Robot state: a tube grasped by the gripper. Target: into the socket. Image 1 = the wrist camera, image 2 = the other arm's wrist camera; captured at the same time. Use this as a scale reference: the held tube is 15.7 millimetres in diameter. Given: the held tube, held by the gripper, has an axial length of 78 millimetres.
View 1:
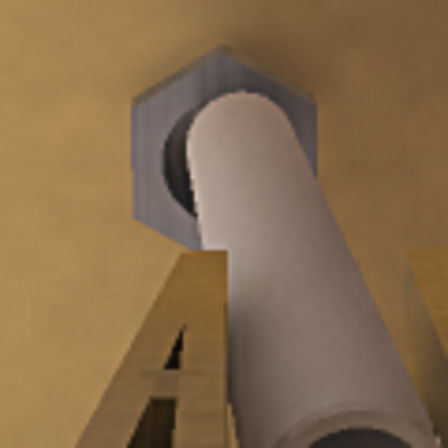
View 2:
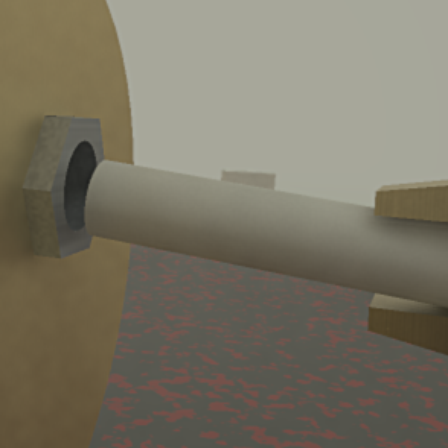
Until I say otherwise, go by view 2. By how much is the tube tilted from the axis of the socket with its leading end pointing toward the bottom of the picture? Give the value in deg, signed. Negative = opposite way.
-4
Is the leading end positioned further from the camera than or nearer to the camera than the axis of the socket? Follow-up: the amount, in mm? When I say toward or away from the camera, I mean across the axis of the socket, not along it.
3.4 mm further
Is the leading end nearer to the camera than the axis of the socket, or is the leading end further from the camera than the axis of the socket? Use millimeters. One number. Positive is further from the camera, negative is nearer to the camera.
3.4
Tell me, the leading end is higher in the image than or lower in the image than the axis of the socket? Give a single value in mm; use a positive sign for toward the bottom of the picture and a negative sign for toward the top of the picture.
2.0
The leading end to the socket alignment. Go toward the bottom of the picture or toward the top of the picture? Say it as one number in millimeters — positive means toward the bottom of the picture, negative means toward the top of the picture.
-2.0
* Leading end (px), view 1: [241, 146]
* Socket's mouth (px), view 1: [224, 161]
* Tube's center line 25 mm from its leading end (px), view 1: [263, 217]
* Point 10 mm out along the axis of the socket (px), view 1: [226, 187]
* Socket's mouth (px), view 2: [81, 185]
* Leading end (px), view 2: [99, 197]
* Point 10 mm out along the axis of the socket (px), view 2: [128, 190]
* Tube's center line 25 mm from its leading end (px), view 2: [217, 220]
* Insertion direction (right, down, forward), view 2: [-0.96, -0.08, 0.26]
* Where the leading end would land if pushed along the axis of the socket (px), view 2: [85, 196]
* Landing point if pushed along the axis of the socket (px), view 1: [240, 139]
